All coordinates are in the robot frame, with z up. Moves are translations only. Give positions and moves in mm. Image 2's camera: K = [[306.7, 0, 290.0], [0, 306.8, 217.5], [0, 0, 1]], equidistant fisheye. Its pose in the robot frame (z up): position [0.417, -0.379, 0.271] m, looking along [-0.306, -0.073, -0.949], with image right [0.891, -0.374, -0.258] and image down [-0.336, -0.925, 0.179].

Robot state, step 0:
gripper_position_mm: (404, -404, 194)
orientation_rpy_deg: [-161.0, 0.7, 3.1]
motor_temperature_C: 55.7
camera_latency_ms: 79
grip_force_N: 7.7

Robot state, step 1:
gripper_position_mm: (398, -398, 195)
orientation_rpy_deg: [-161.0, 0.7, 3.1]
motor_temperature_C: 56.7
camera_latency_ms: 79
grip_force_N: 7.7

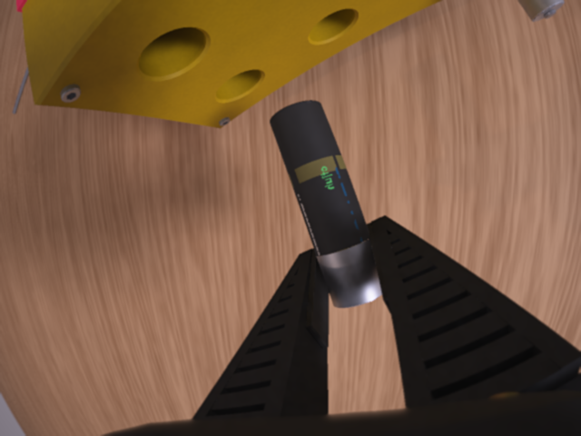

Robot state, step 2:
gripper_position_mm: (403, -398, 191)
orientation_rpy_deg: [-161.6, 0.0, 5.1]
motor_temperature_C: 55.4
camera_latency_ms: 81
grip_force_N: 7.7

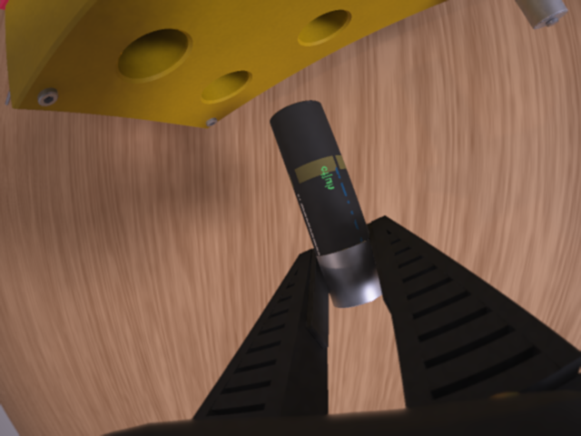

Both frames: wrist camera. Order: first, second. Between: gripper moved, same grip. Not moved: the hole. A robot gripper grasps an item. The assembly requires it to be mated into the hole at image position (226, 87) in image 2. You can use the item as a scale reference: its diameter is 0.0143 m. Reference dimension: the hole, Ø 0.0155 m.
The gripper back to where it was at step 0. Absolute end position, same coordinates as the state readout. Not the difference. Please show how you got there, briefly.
Now at (403, -398, 191)
Move by (1, -6, 3)
x: 403 + 1 = 404
y: -398 - 6 = -404
z: 191 + 3 = 194
Final answer: (404, -404, 194)
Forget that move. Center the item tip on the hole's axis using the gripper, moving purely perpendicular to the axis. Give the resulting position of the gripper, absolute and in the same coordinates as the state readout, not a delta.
(388, -399, 187)
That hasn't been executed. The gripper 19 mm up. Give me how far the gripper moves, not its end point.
(0, 0, 19)
